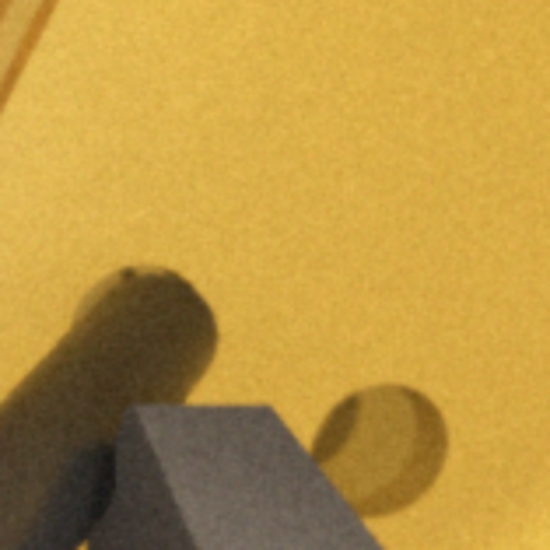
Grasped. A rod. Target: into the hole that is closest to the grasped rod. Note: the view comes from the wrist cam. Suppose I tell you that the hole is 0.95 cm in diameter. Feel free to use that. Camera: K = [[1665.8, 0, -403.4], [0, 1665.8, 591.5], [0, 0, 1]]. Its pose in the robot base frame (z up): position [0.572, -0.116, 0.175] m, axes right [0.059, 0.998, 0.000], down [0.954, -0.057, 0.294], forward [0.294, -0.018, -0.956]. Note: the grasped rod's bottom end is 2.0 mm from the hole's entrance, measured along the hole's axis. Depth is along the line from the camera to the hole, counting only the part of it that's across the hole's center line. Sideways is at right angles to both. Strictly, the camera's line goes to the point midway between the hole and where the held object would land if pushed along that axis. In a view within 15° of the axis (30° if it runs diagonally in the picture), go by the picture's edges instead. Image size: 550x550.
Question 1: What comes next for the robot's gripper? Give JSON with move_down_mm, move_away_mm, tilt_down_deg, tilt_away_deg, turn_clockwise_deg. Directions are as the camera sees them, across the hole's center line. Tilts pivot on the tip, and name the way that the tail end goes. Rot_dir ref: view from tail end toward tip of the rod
{"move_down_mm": 0.7, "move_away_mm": -0.2, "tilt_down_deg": -22, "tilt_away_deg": 25, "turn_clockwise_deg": 0}
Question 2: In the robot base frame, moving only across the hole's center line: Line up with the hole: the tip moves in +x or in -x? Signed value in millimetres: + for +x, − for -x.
0.5
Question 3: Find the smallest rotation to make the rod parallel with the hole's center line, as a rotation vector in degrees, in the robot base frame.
[-31, -9, 0]
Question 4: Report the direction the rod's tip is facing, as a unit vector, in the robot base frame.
[-0.15, 0.52, -0.84]
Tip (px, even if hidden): [155, 332]
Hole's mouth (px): [138, 335]
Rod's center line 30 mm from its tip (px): [10, 504]
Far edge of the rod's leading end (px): [197, 360]
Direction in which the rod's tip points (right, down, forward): [0.51, -0.42, 0.75]
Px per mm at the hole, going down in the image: 15.3
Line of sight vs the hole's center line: 20°
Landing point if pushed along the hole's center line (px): [146, 327]
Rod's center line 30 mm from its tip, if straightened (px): [348, 419]
